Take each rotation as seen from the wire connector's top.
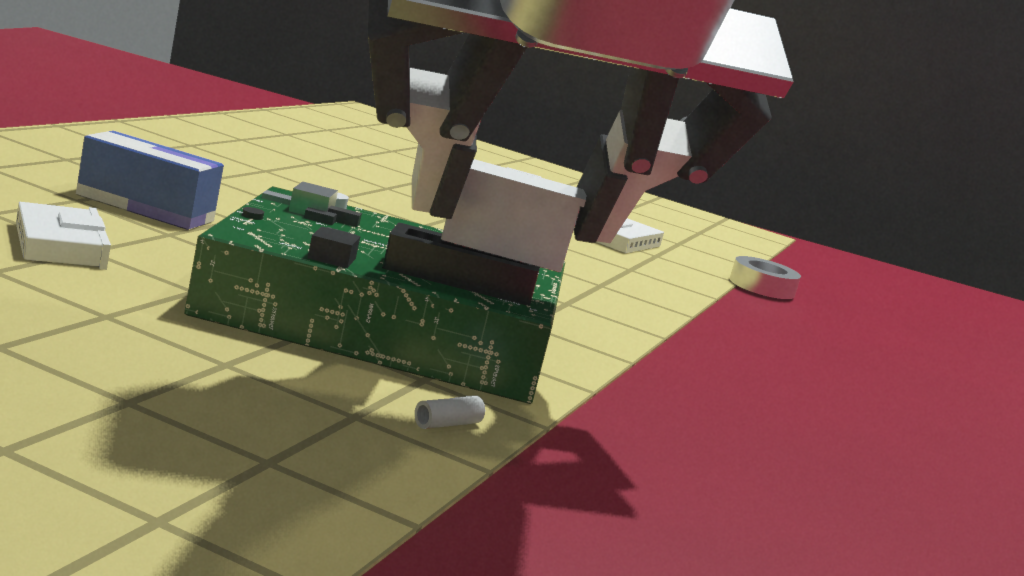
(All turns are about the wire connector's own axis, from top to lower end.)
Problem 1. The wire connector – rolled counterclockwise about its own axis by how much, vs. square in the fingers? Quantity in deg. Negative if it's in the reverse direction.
-14.9
